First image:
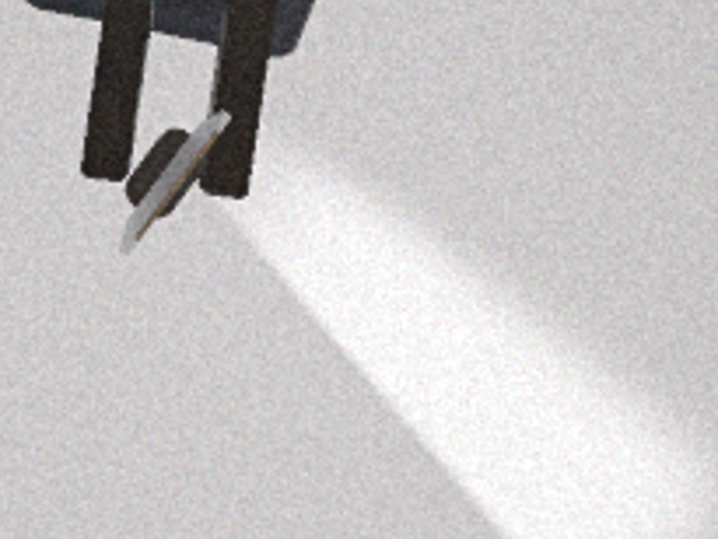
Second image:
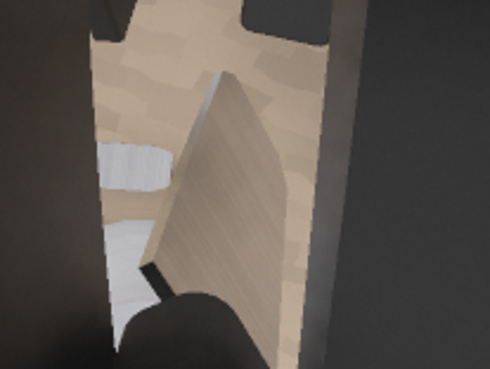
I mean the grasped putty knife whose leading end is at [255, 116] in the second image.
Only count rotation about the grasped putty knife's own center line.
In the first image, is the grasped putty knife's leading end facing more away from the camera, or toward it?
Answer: Toward
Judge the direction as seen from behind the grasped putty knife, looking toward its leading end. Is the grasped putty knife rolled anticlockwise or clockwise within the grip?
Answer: Anticlockwise
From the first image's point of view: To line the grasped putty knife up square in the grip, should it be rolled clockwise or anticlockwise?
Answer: Anticlockwise
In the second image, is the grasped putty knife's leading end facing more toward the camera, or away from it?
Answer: Away
